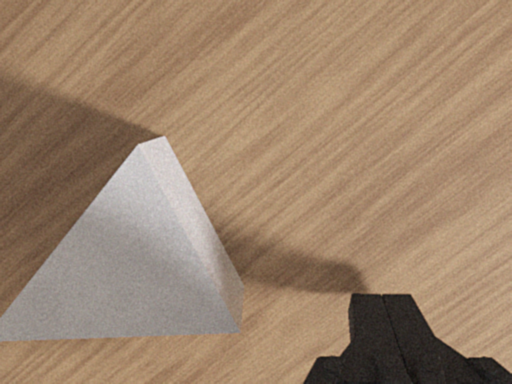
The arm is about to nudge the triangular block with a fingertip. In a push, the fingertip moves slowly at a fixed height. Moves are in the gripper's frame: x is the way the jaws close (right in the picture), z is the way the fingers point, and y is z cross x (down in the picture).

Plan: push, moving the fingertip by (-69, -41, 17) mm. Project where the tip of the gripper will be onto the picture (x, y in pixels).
(163, 168)

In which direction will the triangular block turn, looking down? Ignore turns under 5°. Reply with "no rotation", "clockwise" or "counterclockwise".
counterclockwise

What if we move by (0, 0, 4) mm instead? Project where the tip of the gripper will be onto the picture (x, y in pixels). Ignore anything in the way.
(376, 294)

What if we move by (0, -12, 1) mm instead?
(384, 275)
